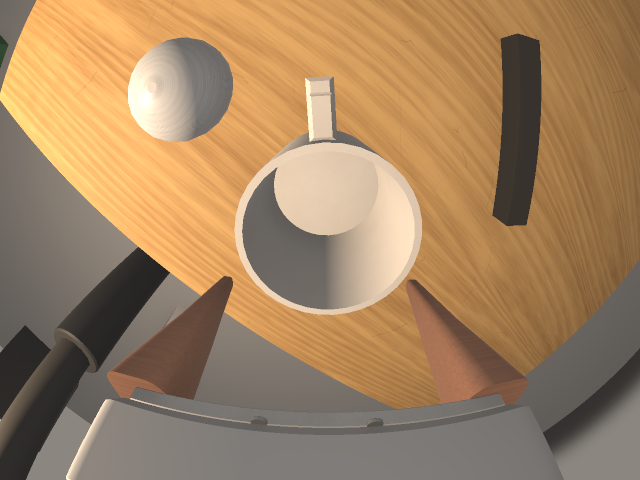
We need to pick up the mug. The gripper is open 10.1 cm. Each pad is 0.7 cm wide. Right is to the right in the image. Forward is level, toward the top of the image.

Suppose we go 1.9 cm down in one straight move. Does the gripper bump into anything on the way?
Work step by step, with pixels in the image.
Path of the gripper's tip: (319, 283) to (319, 267)
Height above the table: 7.1 cm to 5.2 cm
Nothing is in the way.
Answer: No.
